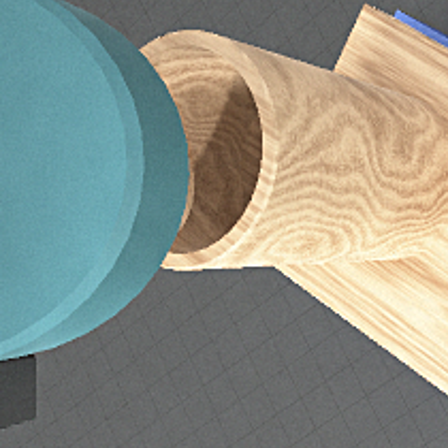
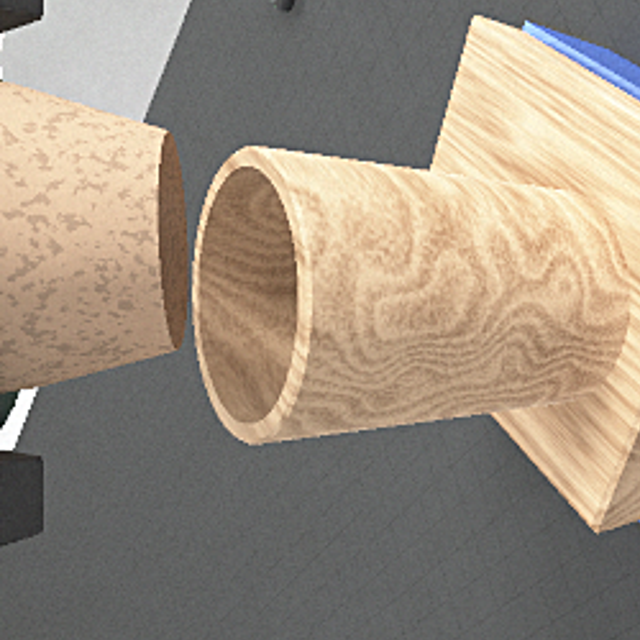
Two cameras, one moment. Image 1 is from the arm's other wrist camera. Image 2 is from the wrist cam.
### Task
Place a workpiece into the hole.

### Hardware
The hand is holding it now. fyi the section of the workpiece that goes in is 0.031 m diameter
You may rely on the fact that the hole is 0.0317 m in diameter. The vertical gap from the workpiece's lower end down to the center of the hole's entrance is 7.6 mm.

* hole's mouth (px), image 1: (179,149)
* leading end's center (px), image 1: (102,185)
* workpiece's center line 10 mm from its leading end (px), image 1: (36,177)
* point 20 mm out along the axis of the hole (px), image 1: (7,127)
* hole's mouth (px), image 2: (243,295)
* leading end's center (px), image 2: (174,241)
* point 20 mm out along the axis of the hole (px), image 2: (4,294)
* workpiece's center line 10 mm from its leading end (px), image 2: (48,239)
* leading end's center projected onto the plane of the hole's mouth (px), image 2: (255,245)
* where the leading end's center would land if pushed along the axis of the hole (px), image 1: (159,189)
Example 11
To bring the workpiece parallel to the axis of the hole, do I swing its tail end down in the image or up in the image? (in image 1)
down
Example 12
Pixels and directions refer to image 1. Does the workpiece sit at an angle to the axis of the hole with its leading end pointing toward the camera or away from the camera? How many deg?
20° away
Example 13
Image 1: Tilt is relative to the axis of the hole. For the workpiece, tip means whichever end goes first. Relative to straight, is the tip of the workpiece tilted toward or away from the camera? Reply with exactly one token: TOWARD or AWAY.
AWAY
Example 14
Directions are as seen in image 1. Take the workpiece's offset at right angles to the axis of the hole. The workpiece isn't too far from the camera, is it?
Yes, it is.
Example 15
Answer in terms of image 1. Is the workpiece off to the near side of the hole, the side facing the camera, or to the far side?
far
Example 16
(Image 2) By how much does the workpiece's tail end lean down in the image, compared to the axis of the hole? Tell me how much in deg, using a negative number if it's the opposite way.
2
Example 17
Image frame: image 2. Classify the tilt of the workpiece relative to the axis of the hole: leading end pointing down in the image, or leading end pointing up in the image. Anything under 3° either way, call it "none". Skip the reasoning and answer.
none
